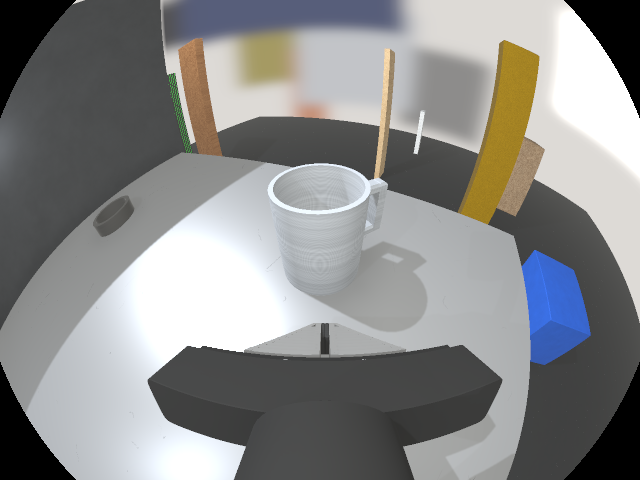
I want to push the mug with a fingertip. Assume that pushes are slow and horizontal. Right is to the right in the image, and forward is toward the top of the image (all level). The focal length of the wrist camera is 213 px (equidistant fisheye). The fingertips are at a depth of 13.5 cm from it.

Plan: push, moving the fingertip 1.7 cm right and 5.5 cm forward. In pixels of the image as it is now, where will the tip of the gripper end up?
[344, 268]

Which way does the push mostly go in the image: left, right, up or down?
up

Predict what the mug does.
It slides, and turns counterclockwise by about 10° (seen from above).

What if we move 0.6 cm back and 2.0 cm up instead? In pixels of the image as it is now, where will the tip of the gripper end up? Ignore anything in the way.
[325, 329]
